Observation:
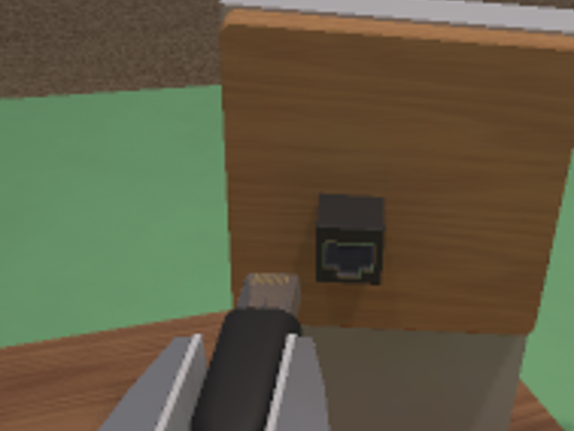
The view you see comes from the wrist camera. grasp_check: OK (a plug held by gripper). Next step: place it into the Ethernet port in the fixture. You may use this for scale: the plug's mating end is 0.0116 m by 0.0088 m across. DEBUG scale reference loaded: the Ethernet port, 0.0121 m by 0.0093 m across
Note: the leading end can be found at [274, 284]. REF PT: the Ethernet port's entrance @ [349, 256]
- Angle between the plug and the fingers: 10°
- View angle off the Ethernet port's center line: 30°
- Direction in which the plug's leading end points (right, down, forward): [0.05, -0.69, 0.72]
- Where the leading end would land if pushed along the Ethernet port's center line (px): [282, 234]
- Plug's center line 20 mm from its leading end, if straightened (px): [266, 335]

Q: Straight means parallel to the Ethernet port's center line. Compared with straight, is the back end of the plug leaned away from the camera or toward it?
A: Away from the camera

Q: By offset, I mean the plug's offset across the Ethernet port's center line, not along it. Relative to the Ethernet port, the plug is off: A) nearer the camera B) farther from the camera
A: A

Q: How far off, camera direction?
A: 4 mm too close to the camera.
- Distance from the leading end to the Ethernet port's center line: 0.018 m
